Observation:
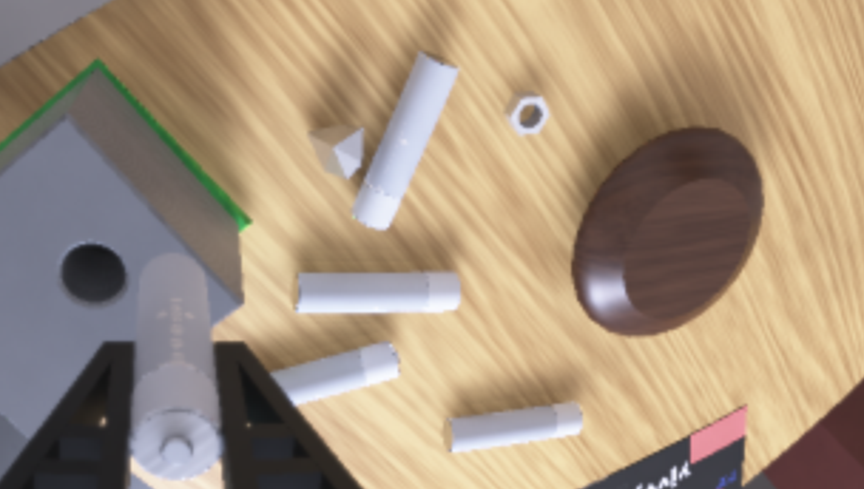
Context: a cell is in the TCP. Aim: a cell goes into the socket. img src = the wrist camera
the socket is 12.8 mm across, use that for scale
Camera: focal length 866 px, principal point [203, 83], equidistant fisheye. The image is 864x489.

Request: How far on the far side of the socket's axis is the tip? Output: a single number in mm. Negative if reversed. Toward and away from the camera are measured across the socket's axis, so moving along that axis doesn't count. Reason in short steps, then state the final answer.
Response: Tip at [172, 282], socket at [92, 275]
Gap along the axis ≈ 28.4 mm
Pushed straight in, it lands at [179, 218]
Its miss has a component of 74.4 px closer to the camera
Scale that way ≈ 4.79 px/mm
Offset = 74.4 / 4.79 = 15.5 mm
Final answer: -15.5

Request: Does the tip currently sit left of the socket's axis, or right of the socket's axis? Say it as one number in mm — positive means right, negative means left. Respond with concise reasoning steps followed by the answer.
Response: Tip at [172, 282], socket at [92, 275]
Gap along the axis ≈ 28.4 mm
Pushed straight in, it lands at [179, 218]
Its miss has a component of 72.6 px right
Scale that way ≈ 5.26 px/mm
Offset = 72.6 / 5.26 = 13.8 mm
Final answer: 13.8

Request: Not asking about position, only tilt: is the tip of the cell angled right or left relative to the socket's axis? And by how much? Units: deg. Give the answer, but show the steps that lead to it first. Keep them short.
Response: Tip at [172, 282]
30 mm back along its center line: [174, 382]
If it were straight, that would be at [162, 383]
The difference has a component of 11.8 px right
At about 7.97 px/mm, that's 11.8 / 7.97 = 1.5 mm
Its back end leans asin(1.5 / 30) = 3° that way, so its tip points left
Final answer: 3° left
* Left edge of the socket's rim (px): [60, 267]
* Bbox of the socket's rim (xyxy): [60, 245, 125, 304]
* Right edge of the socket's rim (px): [124, 282]
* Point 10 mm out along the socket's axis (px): [85, 297]
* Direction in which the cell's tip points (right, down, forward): [-0.04, -0.20, 0.98]
